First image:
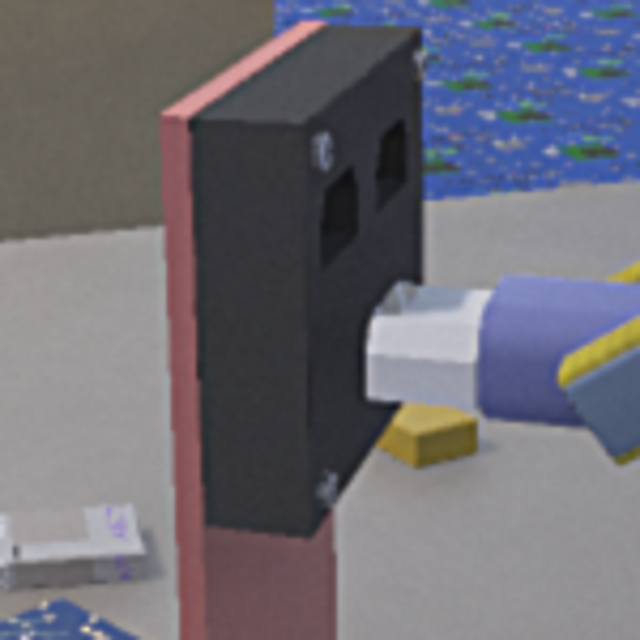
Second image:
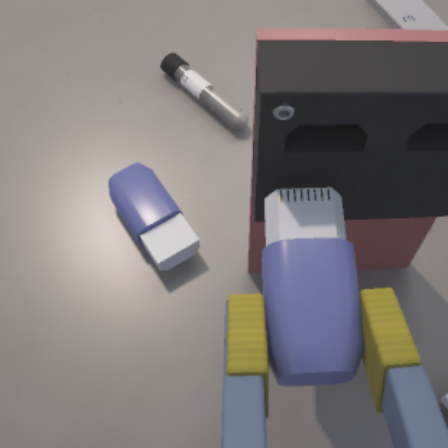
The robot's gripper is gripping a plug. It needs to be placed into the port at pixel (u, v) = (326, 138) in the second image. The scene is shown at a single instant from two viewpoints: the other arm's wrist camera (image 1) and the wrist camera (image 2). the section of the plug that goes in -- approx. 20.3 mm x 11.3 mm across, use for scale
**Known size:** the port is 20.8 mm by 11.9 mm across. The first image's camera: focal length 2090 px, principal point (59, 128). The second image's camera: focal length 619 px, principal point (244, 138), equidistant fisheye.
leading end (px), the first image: (384, 336)
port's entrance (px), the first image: (339, 214)
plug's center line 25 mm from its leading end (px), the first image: (558, 351)
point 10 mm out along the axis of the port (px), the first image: (406, 219)
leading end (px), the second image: (302, 198)
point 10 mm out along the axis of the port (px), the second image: (330, 172)
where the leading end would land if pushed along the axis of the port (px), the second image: (300, 174)
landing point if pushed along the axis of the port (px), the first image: (332, 331)
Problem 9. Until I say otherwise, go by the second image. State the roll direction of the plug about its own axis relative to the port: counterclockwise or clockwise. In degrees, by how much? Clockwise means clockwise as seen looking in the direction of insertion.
counterclockwise, 1°
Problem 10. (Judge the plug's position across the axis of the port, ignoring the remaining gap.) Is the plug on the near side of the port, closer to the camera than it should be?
No
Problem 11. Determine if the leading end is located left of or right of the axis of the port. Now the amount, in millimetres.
left, 7.6 mm
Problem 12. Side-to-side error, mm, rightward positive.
-7.6 mm
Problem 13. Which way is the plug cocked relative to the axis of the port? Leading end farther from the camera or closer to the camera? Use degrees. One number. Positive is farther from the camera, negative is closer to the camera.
0
